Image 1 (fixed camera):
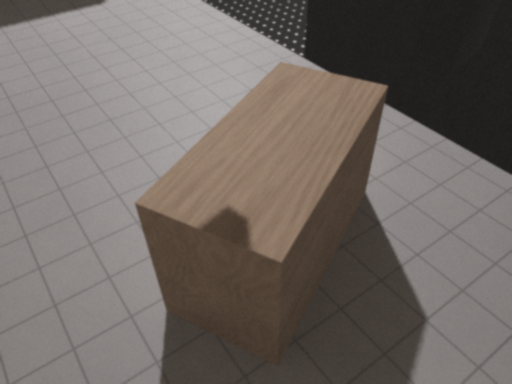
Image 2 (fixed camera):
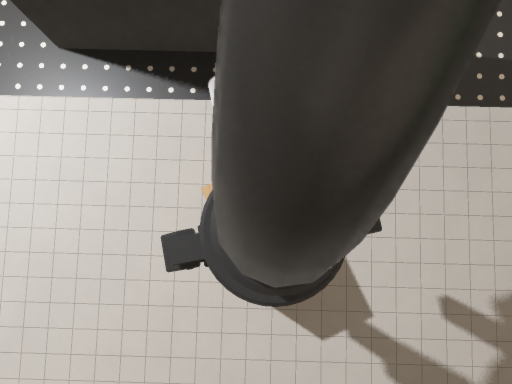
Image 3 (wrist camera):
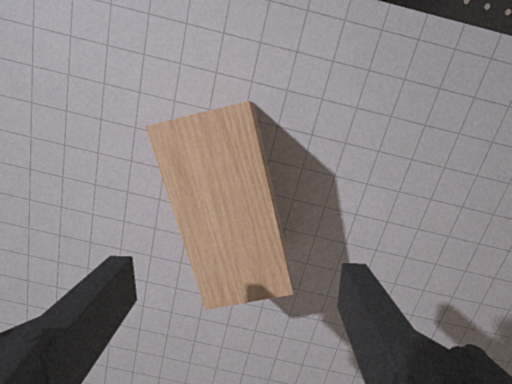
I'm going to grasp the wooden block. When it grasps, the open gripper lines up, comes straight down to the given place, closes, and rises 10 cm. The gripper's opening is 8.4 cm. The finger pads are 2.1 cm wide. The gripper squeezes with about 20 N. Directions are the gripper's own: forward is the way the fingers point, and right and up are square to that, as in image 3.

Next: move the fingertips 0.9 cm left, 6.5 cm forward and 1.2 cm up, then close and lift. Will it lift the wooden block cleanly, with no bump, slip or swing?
Yes

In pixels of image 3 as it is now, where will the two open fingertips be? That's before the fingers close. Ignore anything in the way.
[164, 202] and [301, 205]

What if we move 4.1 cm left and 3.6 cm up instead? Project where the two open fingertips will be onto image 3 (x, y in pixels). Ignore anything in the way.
[19, 193] and [237, 199]
